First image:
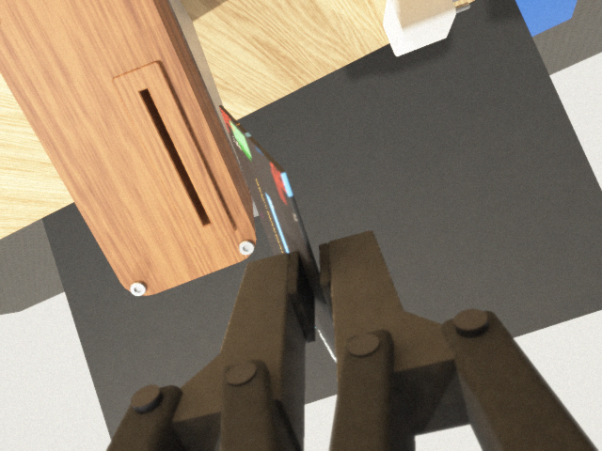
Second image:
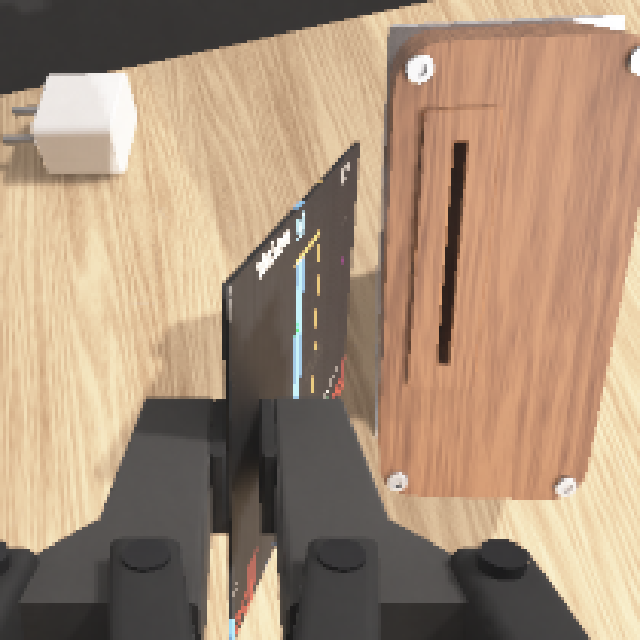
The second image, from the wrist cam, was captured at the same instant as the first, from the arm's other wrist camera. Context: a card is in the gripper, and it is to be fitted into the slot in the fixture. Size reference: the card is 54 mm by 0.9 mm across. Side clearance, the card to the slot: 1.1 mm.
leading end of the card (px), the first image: (248, 184)
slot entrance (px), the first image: (177, 160)
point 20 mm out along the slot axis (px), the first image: (172, 177)
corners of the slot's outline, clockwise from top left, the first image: (139, 91), (147, 88), (211, 223), (203, 226)
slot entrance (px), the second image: (451, 261)
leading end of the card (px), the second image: (349, 273)
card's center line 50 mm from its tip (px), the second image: (294, 370)
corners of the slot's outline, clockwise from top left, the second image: (453, 142), (467, 142), (448, 364), (436, 364)
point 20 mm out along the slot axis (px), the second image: (458, 287)
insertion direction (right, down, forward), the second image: [0.14, -0.51, 0.85]
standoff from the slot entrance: 33.0 mm
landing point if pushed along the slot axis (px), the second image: (352, 231)
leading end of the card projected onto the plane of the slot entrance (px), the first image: (246, 155)
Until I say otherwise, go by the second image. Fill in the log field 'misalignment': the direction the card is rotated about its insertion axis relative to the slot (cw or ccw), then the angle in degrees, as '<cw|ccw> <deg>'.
cw 3
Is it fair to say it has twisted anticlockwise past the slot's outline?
No
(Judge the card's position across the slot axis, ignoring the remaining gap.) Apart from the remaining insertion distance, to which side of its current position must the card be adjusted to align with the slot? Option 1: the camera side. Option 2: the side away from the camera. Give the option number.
2
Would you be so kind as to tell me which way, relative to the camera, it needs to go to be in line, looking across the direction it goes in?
Away from the camera
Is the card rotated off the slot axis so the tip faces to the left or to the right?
right
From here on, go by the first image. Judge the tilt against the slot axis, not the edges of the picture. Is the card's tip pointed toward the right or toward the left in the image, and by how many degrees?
Toward the left, 8°
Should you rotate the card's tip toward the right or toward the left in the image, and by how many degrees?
Toward the right, 8°
